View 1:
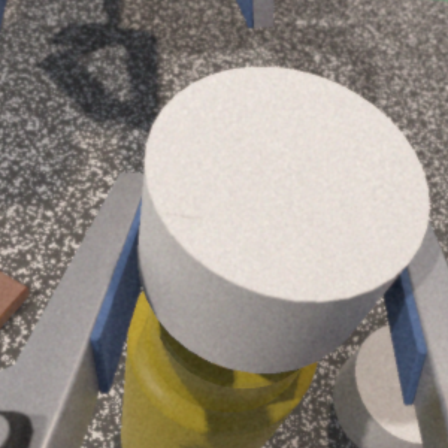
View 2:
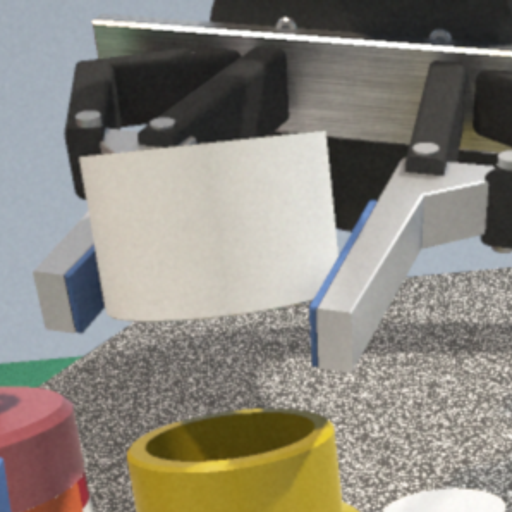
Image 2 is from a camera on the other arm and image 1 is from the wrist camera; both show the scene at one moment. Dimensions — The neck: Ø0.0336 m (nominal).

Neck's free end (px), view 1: (241, 298)
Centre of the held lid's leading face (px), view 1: (257, 257)
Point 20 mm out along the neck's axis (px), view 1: (263, 244)
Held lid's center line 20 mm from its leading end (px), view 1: (287, 183)
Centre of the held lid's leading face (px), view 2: (225, 299)
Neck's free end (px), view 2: (230, 435)
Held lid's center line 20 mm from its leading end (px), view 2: (207, 167)
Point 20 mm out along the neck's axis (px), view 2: (212, 311)
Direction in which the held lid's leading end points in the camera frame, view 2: [0.10, 0.95, 0.31]
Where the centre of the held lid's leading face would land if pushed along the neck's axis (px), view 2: (243, 429)
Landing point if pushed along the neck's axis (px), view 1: (235, 314)
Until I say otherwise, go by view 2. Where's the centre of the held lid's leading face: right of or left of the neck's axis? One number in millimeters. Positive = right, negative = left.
+2
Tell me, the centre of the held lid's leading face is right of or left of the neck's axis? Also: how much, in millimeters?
Right, 2 mm
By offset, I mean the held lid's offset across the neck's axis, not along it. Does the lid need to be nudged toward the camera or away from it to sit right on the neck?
Toward it
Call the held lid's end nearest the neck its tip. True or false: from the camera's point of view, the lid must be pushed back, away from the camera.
False
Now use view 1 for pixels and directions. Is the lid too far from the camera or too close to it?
Too close to the camera, by 3 mm.
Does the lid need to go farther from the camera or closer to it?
Farther from the camera, by 3 mm.
